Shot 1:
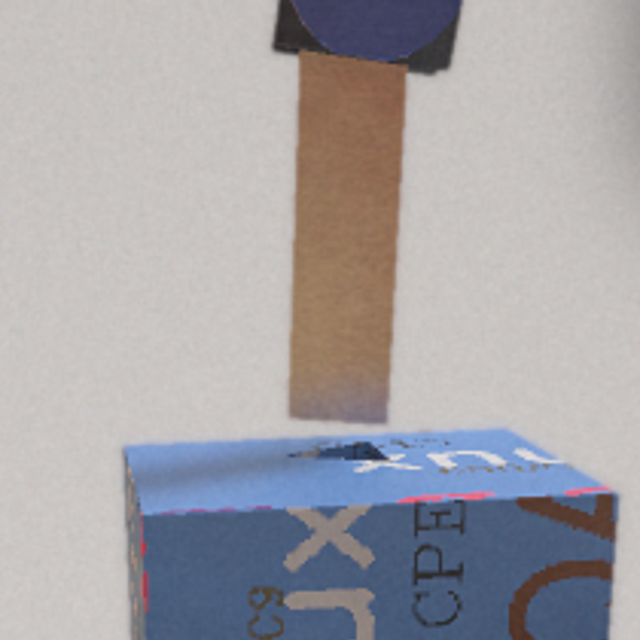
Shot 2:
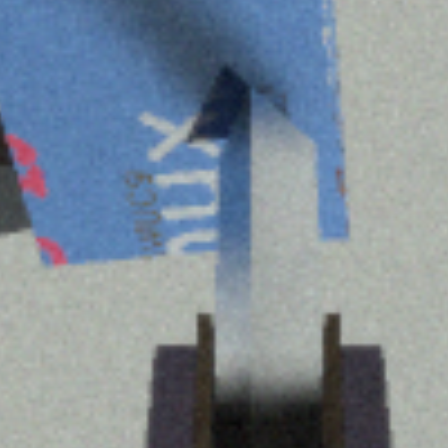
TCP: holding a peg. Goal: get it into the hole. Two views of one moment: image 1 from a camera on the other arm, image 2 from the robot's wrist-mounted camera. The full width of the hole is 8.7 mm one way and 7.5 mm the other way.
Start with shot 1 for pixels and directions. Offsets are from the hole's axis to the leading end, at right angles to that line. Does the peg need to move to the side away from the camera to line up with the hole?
No

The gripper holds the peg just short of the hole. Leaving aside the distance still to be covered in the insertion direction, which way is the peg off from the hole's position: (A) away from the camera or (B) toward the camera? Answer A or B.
A

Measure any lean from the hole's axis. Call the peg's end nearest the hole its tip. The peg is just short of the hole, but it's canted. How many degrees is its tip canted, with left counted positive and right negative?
+2°

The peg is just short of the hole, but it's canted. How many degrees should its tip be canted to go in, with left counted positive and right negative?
-2°
